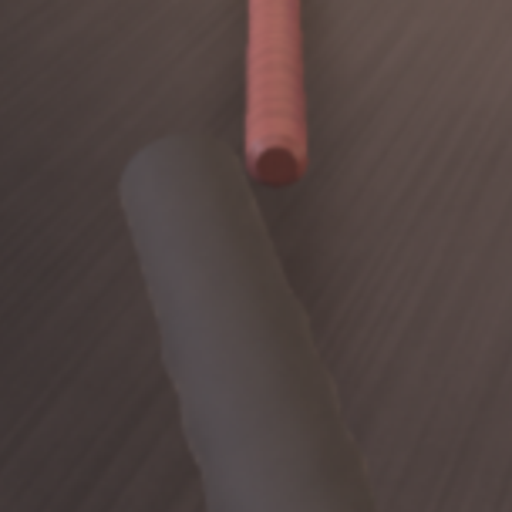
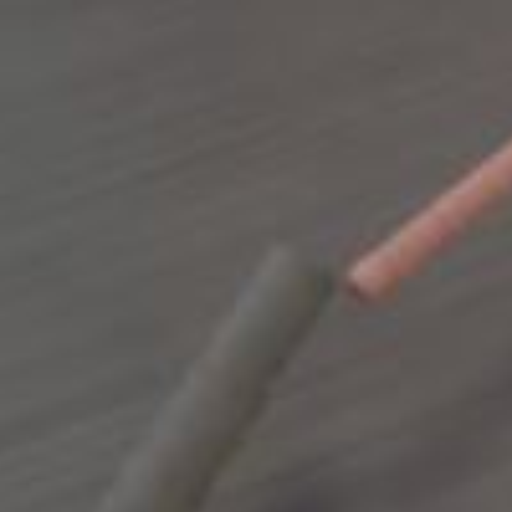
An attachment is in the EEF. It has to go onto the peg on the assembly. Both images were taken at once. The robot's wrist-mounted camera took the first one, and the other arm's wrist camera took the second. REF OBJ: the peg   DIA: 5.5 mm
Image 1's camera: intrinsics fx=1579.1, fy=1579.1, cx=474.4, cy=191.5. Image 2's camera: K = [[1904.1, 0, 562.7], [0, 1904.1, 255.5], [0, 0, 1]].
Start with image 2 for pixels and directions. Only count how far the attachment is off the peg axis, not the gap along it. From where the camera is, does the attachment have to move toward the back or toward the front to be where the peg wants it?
front
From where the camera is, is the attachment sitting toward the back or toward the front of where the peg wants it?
back
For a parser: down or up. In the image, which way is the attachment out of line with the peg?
up
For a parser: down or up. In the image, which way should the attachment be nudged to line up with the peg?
down
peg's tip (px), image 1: (276, 165)
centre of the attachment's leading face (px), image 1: (180, 180)
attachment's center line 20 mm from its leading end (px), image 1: (235, 337)
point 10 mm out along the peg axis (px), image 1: (277, 219)
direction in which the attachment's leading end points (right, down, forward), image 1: [-0.34, -0.61, 0.71]
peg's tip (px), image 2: (356, 292)
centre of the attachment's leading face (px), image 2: (306, 266)
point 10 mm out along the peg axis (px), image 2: (303, 334)
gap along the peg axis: 2 mm
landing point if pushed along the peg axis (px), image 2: (315, 259)
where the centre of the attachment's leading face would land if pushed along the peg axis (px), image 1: (181, 171)
